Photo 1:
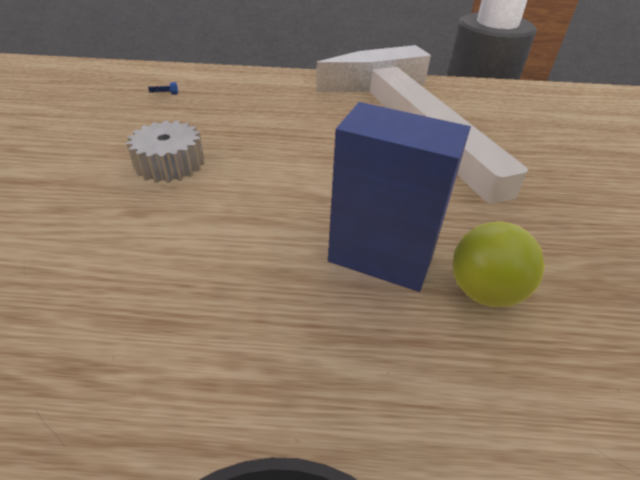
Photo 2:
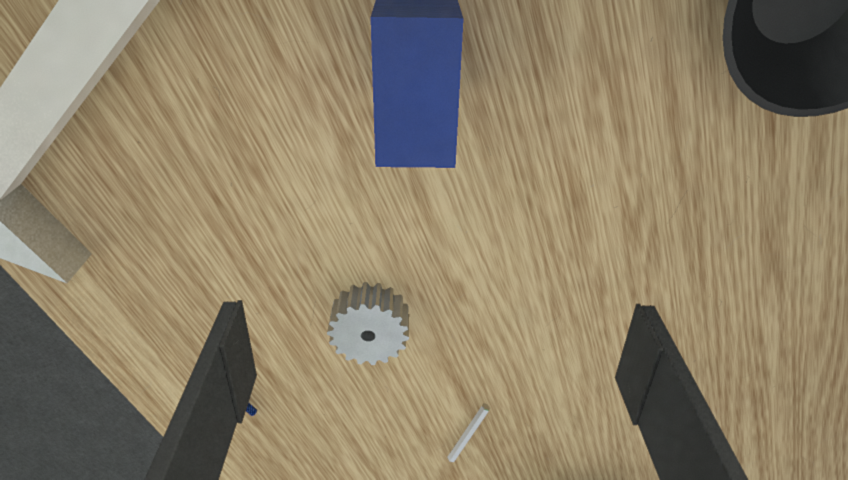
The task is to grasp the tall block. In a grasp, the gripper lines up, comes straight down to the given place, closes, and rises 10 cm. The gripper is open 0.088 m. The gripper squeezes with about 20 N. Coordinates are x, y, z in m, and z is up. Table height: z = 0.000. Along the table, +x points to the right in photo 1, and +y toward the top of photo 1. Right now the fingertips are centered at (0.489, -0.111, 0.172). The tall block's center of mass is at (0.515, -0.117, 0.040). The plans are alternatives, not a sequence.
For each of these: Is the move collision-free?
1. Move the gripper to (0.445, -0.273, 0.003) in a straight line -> No.
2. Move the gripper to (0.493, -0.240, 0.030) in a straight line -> Yes.
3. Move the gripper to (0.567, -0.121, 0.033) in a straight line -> Yes.
